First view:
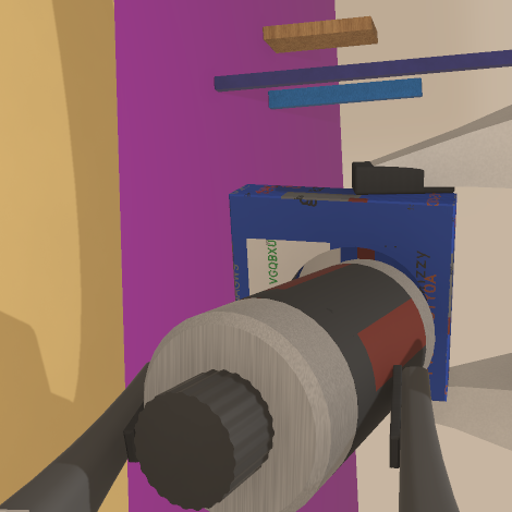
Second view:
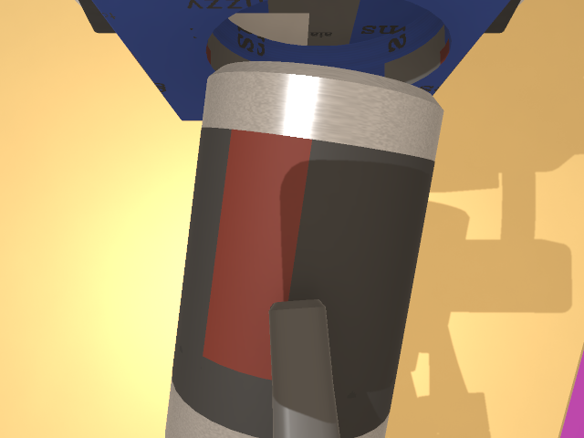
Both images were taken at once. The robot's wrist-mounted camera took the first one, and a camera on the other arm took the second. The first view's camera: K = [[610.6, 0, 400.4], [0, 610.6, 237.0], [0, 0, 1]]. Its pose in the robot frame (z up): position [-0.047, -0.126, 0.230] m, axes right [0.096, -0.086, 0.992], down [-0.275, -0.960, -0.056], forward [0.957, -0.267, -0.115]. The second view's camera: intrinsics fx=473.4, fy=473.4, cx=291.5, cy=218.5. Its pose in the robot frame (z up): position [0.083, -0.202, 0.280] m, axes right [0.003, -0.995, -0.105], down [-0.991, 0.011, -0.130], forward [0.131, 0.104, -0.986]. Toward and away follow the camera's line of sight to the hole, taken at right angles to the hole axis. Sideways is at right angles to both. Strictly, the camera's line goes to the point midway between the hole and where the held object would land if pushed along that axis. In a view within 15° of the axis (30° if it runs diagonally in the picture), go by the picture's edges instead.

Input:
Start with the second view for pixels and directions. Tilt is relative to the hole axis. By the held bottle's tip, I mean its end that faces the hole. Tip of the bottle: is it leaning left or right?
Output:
Right.

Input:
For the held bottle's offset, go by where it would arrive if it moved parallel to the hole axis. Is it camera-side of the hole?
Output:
Yes.

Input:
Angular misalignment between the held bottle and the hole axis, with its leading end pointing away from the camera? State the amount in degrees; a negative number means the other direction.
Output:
-12

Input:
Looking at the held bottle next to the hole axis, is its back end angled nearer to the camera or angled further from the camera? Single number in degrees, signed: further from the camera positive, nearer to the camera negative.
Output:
12
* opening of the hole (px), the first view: (356, 318)
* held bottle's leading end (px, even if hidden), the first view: (368, 328)
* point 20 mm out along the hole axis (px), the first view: (342, 347)
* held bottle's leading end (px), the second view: (325, 88)
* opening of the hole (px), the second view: (326, 59)
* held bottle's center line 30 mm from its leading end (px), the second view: (301, 248)
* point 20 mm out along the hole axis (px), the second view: (327, 160)
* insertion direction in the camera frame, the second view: [0.00, -0.99, 0.10]
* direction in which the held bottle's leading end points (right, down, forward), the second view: [0.14, -0.98, -0.12]
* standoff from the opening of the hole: 7.8 mm
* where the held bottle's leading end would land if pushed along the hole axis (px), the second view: (325, 47)
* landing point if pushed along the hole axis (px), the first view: (372, 317)
